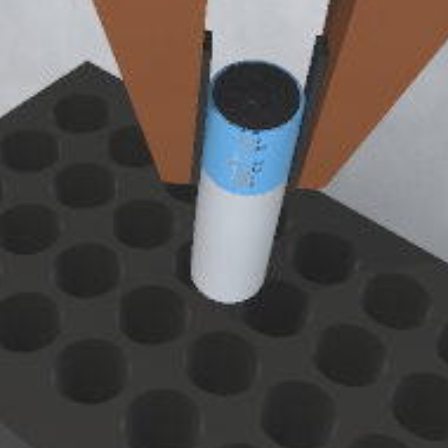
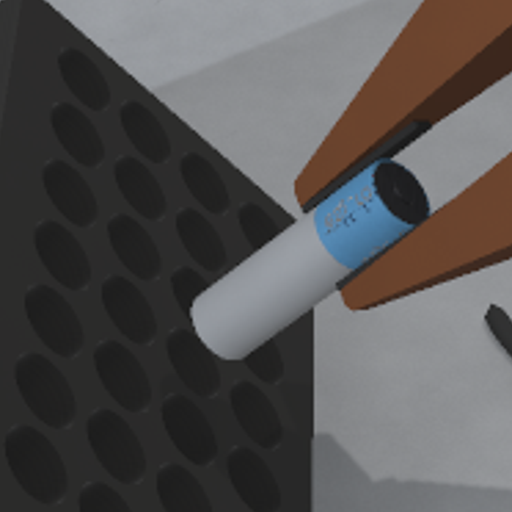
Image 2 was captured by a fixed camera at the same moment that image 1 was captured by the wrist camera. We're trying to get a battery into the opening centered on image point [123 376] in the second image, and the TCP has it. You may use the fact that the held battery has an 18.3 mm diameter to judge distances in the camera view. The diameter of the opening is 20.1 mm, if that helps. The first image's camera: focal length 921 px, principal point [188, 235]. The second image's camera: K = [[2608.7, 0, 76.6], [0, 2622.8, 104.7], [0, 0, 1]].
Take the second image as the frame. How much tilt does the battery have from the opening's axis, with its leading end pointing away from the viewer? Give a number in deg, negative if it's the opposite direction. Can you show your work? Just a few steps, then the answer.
Leading end at [220, 327]
50 mm back along its center line: [357, 225]
If it were straight, that would be at [378, 224]
The difference has a component of 15.2 px toward the viewer
At about 1.81 px/mm, that's 15.2 / 1.81 = 8.4 mm
Its tail end leans asin(8.4 / 50) = 10° that way, so its leading end points away from the viewer
=> 10
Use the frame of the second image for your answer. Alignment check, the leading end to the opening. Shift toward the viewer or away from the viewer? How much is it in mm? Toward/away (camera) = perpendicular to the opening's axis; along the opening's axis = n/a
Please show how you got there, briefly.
The second image: leading end at [220, 327], opening at [123, 376]
The first image: leading end at [227, 270], opening at [222, 362]
Let g be the gap along the axis, d the offset away from the second image's camera, and s the offset downward in the second image
s ≈ 3.0 mm
In the second image it looks 26.1 mm out along the axis: 0.86 g + 0.51 d = 26.1
In the first image it looks -1.4 mm across the axis (right is positive): -0.42 d + 0.91 s = -1.4
Solving: g = 24.5 mm, d = 9.8 mm
=> 9.8 mm toward
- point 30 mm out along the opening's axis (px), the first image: [231, 288]
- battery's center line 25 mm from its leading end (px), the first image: [236, 214]
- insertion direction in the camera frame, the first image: [-0.04, 0.67, 0.74]
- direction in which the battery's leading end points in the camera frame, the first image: [-0.05, 0.53, 0.84]
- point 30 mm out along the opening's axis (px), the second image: [213, 316]
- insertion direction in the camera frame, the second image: [-0.71, 0.52, 0.48]
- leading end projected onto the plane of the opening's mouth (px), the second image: [146, 375]
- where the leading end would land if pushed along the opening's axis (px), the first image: [220, 330]
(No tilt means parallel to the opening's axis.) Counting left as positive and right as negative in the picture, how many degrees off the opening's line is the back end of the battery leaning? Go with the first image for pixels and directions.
-2°
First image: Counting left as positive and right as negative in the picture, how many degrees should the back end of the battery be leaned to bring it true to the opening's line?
2°
